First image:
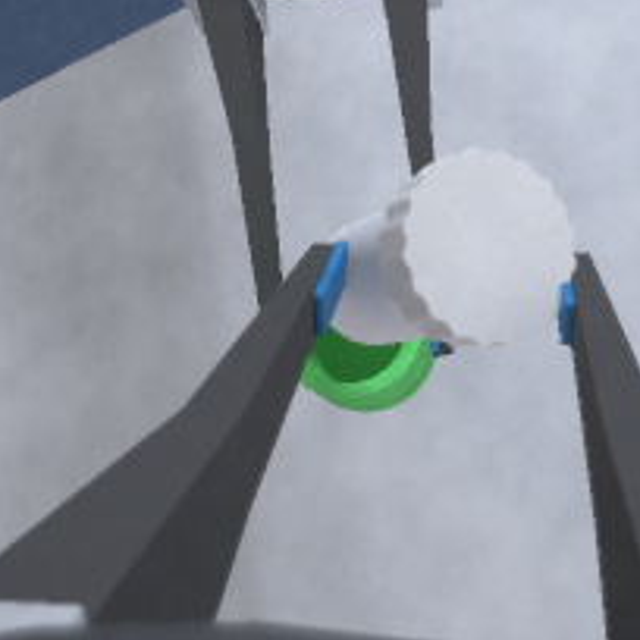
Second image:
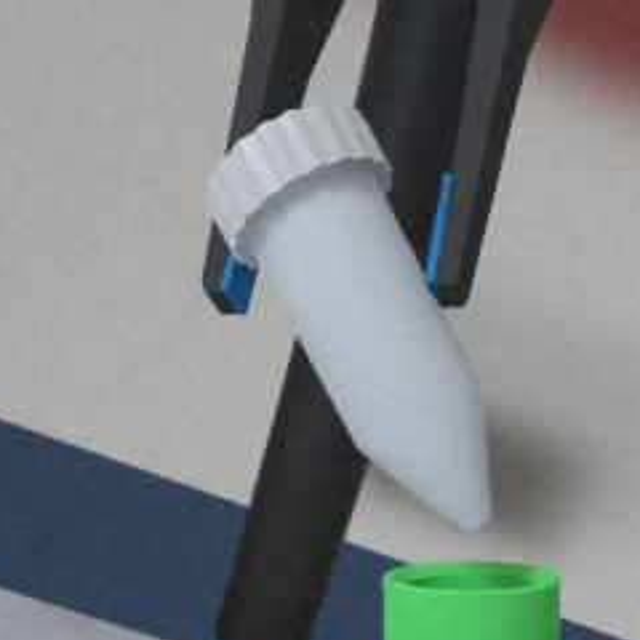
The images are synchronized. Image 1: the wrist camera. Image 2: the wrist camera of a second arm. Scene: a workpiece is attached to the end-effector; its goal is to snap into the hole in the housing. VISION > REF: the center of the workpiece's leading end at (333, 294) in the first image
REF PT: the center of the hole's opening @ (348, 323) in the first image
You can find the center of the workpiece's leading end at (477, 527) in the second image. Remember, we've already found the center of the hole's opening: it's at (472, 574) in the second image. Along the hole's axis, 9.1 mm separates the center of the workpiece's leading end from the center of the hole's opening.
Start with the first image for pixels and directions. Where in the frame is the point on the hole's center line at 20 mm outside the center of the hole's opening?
(334, 311)
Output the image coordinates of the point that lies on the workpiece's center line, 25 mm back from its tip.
(382, 279)
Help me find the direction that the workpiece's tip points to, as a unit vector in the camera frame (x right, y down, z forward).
[-0.48, 0.18, 0.86]
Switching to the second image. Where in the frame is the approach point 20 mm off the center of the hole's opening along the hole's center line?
(472, 460)
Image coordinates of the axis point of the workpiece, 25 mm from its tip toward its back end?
(407, 393)
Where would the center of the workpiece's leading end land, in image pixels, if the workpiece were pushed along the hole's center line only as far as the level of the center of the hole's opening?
(477, 580)
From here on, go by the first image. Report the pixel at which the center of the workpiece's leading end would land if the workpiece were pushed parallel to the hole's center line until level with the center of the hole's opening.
(340, 300)
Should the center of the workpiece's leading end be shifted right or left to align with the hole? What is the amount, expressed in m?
0.002 m right
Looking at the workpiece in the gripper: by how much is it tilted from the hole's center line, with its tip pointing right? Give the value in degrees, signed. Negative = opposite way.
-29
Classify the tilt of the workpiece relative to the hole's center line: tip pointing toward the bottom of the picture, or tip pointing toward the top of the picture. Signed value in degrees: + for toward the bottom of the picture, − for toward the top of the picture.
-1
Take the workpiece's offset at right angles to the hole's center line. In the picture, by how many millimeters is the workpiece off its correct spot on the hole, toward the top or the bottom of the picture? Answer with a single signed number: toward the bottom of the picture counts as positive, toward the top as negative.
-5 mm
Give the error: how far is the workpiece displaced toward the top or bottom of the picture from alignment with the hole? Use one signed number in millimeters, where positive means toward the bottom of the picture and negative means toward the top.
-5 mm
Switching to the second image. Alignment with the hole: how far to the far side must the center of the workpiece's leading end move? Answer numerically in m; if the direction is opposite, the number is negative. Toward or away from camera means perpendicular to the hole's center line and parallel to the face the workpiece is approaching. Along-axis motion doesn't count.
0.005
